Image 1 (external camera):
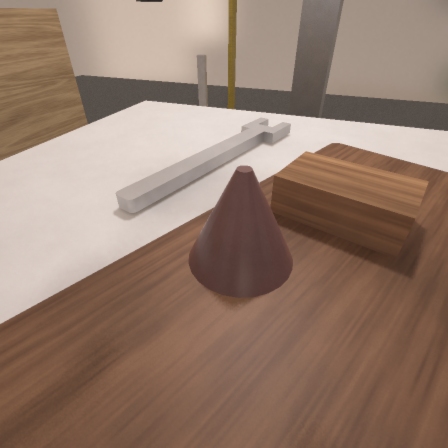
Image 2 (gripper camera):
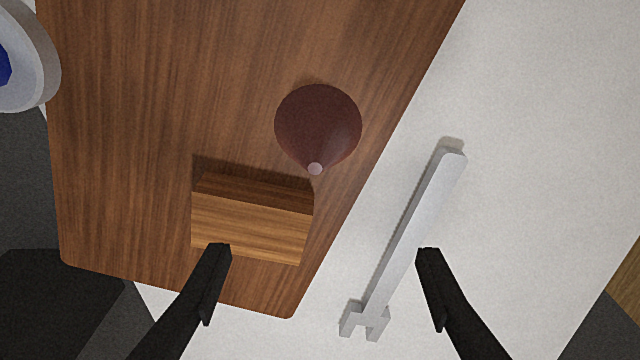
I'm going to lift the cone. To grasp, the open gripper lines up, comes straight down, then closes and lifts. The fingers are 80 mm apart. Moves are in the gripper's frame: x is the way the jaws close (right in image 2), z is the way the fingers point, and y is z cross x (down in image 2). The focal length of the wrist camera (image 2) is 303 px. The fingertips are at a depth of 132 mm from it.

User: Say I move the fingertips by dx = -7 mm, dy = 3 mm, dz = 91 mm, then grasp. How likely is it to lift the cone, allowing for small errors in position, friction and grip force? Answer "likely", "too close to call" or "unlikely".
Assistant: too close to call
